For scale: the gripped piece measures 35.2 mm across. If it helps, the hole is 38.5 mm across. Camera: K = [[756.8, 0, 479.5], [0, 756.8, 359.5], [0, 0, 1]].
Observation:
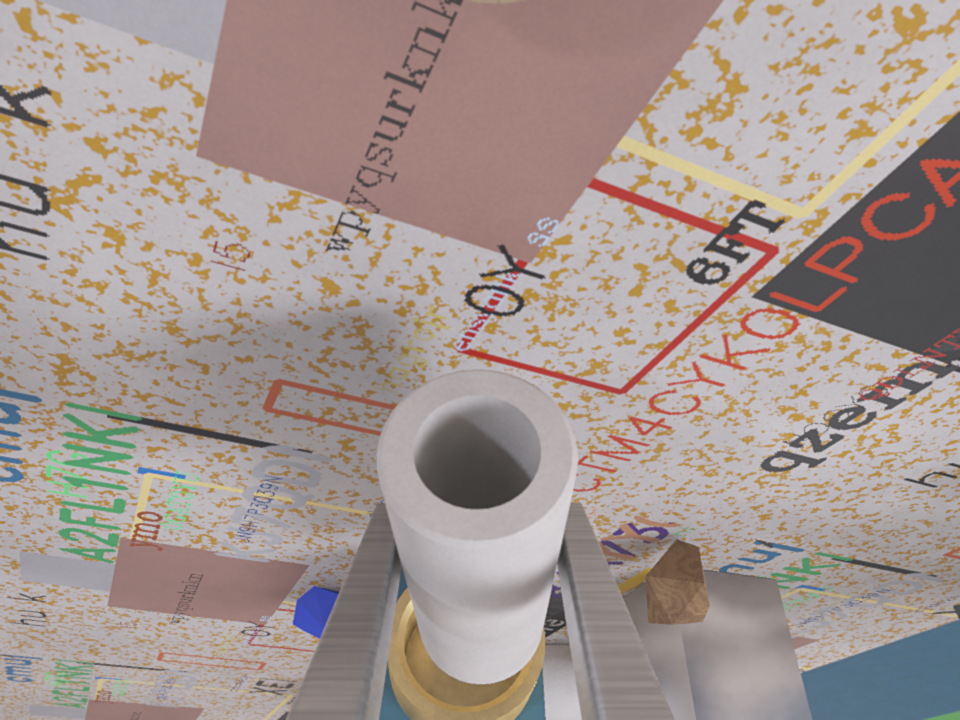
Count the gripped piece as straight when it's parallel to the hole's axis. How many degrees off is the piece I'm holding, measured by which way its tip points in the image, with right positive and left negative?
3°

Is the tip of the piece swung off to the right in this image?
Yes.

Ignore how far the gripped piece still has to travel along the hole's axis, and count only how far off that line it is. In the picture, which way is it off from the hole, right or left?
right

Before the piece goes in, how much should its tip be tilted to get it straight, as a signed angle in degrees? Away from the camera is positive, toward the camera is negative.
-2°

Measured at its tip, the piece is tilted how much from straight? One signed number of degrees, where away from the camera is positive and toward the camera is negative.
+2°

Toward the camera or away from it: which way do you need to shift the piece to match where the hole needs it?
Away

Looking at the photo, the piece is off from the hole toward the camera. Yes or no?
Yes

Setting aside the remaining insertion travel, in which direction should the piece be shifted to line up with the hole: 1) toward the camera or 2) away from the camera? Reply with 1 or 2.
2
